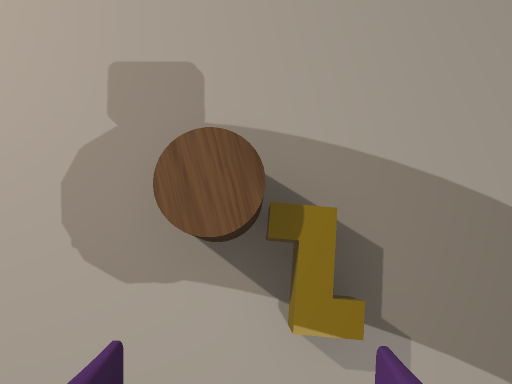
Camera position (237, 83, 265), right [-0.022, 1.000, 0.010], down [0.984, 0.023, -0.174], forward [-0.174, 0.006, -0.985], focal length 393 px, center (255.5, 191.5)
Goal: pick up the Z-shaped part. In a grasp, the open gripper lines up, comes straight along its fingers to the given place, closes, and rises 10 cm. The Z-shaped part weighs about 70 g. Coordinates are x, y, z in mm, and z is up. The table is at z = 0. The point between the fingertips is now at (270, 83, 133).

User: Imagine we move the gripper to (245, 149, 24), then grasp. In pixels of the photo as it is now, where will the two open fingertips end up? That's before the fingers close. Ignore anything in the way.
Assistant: (296, 275) and (428, 278)

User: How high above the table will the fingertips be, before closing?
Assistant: 24 mm

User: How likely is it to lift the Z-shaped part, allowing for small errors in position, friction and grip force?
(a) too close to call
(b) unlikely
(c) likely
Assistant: a

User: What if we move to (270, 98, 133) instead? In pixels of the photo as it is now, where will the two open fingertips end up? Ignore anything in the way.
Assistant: (173, 366) and (424, 371)

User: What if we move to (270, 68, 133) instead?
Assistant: (76, 364) and (328, 370)

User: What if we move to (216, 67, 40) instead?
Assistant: (154, 222) and (294, 225)

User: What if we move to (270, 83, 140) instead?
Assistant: (115, 372) and (382, 377)
